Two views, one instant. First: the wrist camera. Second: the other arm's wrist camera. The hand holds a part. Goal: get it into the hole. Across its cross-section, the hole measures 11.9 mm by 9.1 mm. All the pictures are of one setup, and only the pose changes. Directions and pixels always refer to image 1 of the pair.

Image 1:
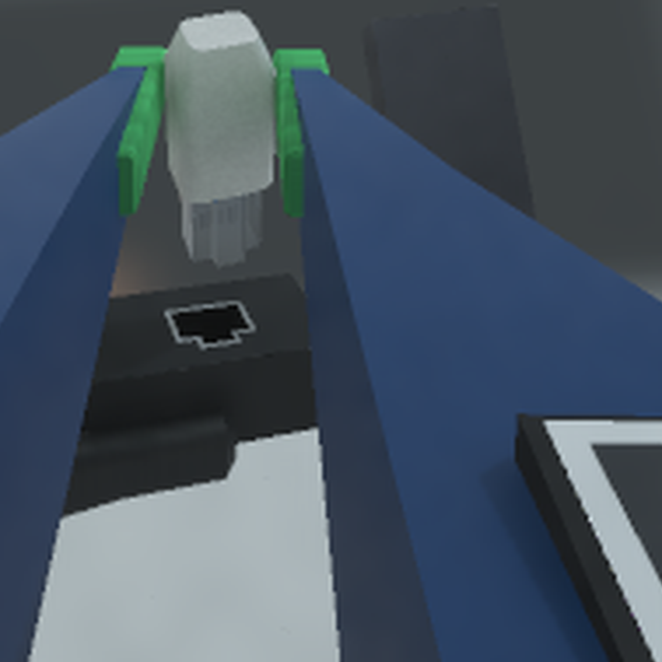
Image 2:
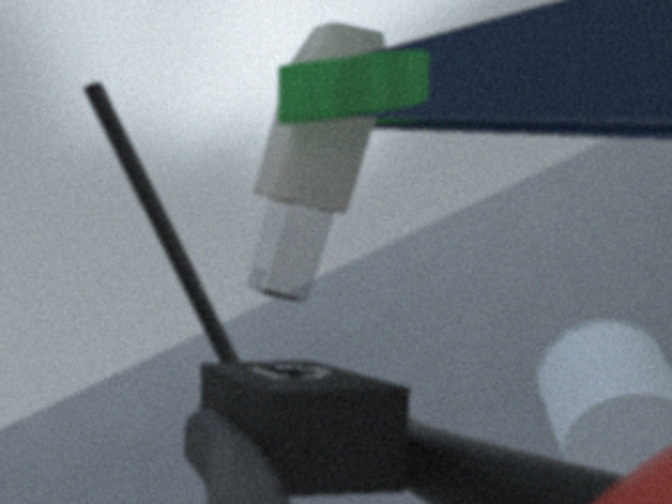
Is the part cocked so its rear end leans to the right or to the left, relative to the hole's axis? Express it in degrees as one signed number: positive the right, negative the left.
-3.2
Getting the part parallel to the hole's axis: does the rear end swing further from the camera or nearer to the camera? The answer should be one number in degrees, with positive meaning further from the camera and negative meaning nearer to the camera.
14.5
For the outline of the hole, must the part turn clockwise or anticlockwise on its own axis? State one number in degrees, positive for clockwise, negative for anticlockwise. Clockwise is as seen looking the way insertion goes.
-0.1
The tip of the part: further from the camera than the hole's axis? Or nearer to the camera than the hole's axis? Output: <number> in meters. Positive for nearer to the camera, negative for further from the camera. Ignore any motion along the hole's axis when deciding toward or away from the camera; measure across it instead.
-0.003
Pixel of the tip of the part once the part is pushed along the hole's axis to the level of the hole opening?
[216, 310]

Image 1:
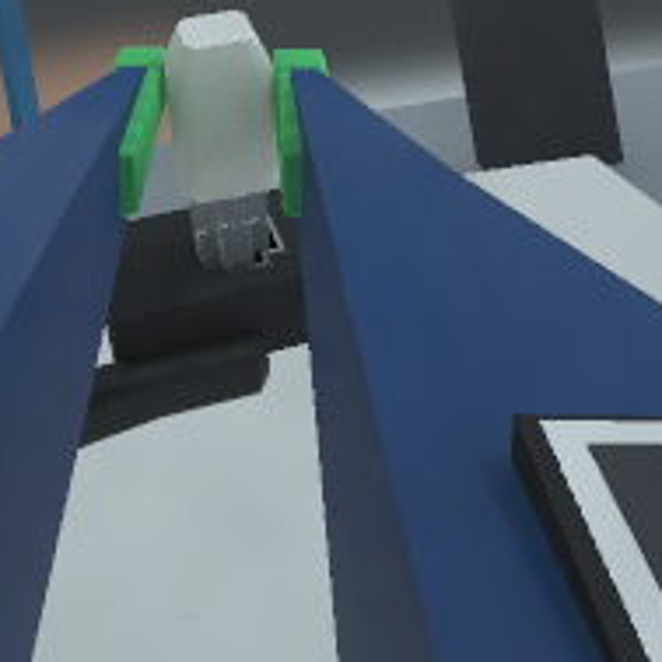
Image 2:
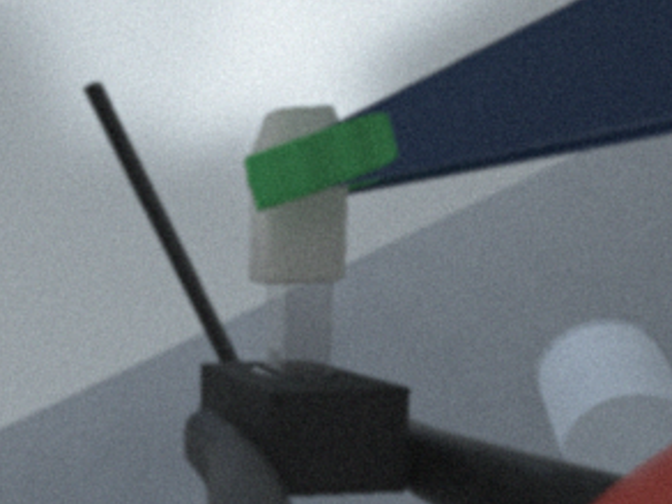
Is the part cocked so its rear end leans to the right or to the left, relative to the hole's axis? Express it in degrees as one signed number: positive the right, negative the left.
-2.1
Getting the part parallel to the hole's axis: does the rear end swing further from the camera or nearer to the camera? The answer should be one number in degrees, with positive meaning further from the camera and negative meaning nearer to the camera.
-0.8
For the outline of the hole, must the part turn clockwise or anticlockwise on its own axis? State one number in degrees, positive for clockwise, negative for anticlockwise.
-2.7
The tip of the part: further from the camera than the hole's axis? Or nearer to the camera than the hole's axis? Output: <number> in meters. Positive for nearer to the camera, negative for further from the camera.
0.001
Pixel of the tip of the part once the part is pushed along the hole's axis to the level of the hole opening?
[231, 244]
